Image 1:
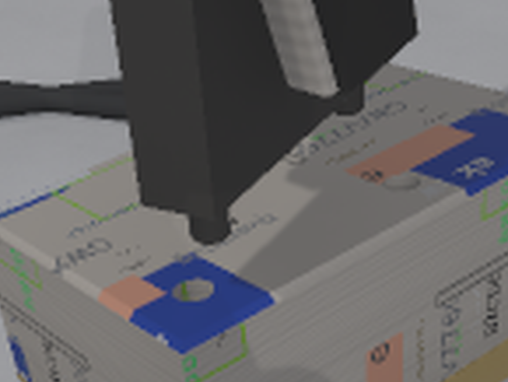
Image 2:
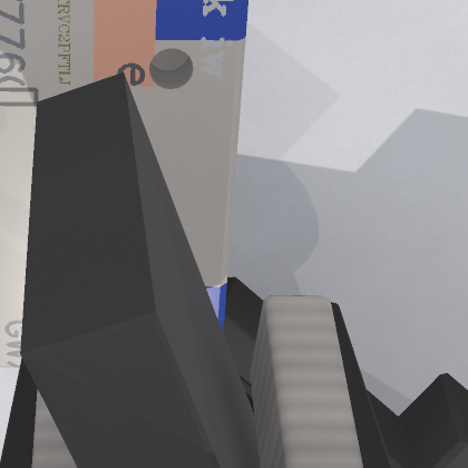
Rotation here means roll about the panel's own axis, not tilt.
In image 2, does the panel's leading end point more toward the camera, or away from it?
Away
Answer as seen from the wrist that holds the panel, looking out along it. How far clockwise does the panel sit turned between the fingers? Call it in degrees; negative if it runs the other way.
-20
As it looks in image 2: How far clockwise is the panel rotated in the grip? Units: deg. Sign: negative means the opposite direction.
-20
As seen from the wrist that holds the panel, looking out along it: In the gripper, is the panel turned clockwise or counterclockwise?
Counterclockwise
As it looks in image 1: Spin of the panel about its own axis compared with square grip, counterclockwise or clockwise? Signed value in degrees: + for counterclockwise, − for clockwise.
20
